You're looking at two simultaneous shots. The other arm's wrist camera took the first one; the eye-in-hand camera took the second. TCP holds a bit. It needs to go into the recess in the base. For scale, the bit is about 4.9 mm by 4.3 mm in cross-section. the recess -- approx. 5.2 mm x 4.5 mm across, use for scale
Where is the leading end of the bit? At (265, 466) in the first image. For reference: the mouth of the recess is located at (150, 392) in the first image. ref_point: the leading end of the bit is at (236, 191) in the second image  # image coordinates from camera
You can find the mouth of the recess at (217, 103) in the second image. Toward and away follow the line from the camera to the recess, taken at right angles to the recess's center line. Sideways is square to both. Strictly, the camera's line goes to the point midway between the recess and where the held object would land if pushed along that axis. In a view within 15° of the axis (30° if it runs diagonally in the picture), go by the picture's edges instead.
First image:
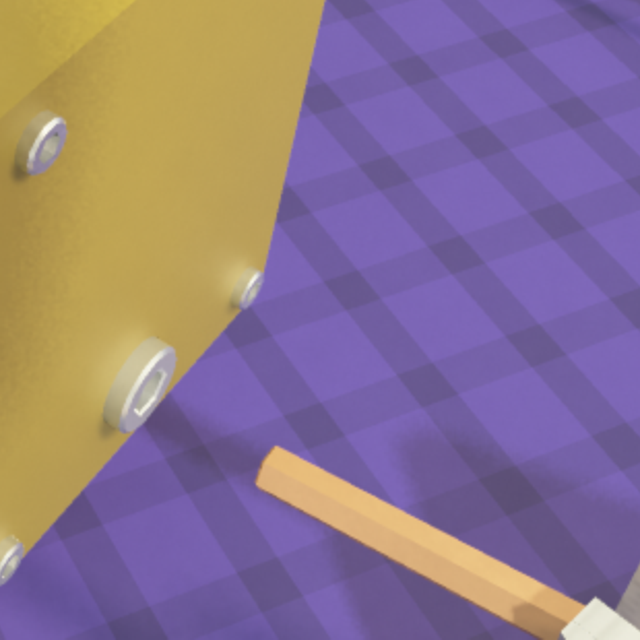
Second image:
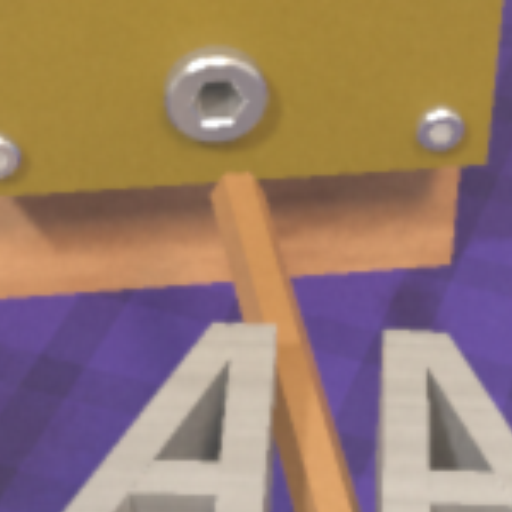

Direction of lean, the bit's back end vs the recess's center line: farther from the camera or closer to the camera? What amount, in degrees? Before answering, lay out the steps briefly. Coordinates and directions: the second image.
Tip at (236, 191)
30 mm back along its center line: (293, 391)
If it were straight, that would be at (280, 415)
The difference has a component of 20.3 px closer to the camera
At about 8.82 px/mm, that's 20.3 / 8.82 = 2.3 mm
Its back end leans asin(2.3 / 30) = 4° that way, so its tip points farther from the camera
So: Closer, 4 deg
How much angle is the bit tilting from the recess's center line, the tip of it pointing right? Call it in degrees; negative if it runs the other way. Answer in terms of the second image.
-3
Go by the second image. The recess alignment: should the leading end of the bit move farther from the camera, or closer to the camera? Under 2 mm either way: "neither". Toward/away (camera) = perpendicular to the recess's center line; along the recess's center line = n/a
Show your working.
The second image: tip at (236, 191), recess at (217, 103)
The first image: tip at (265, 466), recess at (150, 392)
Let g be the gap along the axis, d the offset away from the second image's camera, and s the offset to the right in the second image
s ≈ 0.1 mm
In the second image it looks 8.2 mm out along the axis: 0.58 g + 0.81 d = 8.2
In the first image it looks 12.9 mm out along the axis: 0.96 g + 0.24 d + 0.12 s = 12.9
Solving: g = 13.3 mm, d = 0.6 mm
So: neither
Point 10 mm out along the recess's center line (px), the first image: (237, 446)
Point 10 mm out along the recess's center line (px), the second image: (229, 165)
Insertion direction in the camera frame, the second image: [-0.20, -0.67, 0.71]
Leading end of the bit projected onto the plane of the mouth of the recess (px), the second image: (219, 108)
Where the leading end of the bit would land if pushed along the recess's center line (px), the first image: (151, 394)
